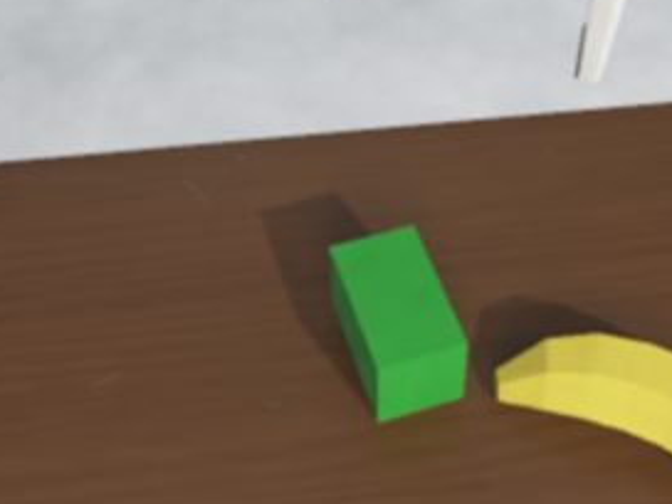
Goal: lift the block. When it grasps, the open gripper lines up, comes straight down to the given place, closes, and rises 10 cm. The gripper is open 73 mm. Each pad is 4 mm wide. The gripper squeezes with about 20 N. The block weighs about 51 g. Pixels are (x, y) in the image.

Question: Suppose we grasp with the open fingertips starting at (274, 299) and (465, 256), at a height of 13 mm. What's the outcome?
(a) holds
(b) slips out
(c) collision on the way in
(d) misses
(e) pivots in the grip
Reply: a
